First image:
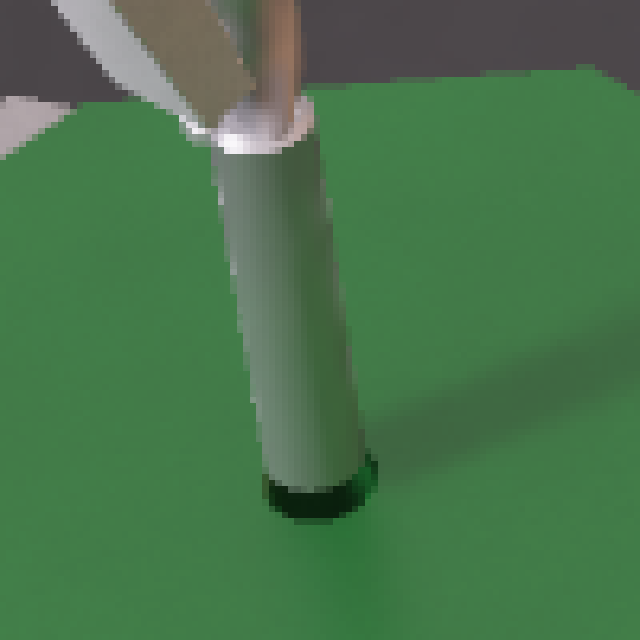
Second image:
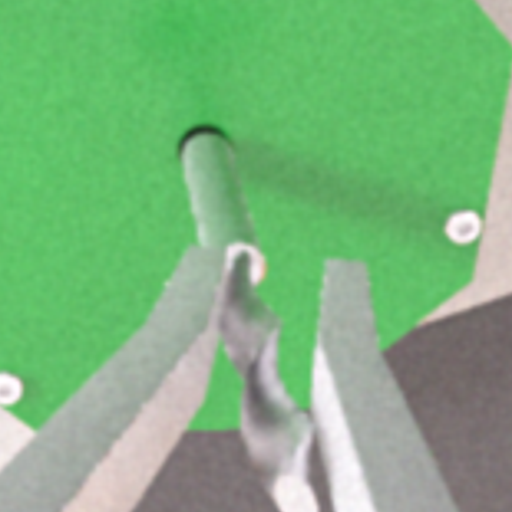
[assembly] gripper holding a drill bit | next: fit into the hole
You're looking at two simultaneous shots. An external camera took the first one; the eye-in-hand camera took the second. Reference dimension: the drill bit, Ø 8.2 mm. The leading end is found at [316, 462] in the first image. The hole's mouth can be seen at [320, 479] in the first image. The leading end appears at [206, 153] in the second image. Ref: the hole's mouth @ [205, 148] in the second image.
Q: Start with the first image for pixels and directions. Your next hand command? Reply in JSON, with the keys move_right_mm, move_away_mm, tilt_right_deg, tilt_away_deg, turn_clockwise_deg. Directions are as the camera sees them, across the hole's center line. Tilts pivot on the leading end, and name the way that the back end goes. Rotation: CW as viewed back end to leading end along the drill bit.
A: {"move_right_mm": 0.0, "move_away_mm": -0.1, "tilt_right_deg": 0, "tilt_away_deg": 0, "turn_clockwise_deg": 0}
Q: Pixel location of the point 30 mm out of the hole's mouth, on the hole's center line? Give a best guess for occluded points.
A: [273, 202]
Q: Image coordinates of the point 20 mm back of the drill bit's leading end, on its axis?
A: [286, 279]
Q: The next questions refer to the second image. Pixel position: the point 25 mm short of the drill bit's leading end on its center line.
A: [225, 229]
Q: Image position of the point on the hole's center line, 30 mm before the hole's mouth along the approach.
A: [228, 240]
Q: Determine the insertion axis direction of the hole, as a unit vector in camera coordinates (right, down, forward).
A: [-0.15, -0.43, 0.89]
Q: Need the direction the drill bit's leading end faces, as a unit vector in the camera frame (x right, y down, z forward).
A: [-0.15, -0.43, 0.89]
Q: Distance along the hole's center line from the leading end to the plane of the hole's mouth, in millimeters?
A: 2.0 mm
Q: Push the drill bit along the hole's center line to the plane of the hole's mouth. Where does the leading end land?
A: [205, 148]
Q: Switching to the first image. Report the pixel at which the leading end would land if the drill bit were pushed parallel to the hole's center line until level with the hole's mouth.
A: [319, 479]
